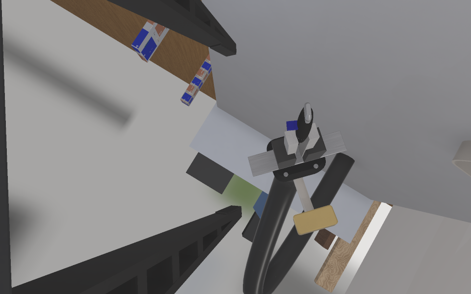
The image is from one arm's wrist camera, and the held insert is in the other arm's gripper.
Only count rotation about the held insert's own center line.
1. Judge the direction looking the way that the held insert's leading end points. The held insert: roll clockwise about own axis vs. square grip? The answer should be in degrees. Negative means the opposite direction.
-12
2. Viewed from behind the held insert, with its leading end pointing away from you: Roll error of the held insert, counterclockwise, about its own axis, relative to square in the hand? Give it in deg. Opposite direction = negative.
12
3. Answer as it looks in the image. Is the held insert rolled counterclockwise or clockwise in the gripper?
clockwise
